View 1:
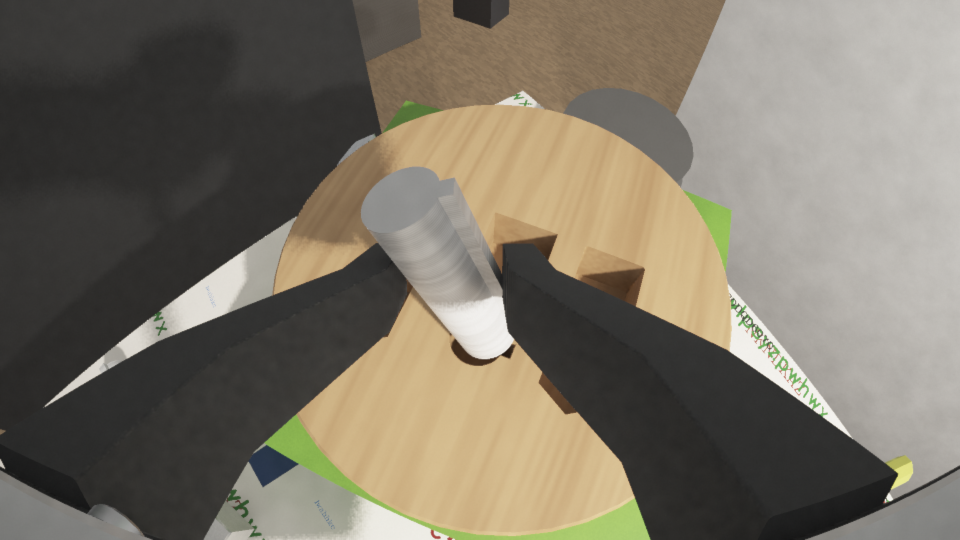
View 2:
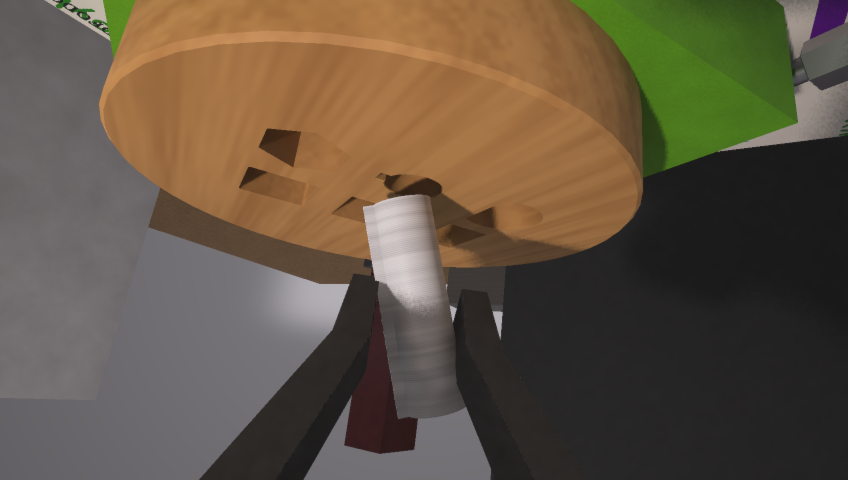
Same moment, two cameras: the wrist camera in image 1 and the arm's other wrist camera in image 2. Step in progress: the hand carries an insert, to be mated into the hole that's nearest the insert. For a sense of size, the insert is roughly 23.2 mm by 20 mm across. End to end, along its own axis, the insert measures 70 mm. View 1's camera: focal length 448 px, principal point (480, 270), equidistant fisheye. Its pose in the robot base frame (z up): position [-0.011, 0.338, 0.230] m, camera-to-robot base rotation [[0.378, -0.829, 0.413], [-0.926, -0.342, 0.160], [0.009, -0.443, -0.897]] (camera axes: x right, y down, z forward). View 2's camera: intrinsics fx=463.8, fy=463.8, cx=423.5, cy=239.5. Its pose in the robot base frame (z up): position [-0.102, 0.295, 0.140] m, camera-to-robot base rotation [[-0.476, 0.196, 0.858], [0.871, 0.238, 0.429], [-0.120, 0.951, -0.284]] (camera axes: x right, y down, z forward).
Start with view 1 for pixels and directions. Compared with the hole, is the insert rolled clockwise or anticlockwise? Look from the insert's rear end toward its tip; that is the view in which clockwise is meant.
anticlockwise
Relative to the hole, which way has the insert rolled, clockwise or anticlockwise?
anticlockwise
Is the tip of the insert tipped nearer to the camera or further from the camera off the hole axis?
nearer
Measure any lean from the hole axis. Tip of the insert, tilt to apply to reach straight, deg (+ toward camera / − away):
-7.6°
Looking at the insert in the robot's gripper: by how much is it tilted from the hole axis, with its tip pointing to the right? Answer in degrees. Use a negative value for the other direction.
18.3
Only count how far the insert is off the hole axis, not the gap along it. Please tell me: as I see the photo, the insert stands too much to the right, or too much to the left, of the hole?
Too much to the right
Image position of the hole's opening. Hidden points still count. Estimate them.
(477, 337)
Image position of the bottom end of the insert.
(487, 332)
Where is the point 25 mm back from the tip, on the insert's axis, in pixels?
(463, 296)
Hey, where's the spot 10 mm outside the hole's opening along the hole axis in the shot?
(477, 328)
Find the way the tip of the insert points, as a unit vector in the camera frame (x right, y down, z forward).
[0.30, 0.54, 0.78]
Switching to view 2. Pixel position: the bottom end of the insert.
(401, 202)
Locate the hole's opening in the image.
(413, 187)
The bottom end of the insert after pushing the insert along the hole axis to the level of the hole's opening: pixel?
(403, 185)
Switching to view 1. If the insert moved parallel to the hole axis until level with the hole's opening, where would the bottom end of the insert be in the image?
(487, 337)
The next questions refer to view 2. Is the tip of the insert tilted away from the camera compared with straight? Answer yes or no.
no
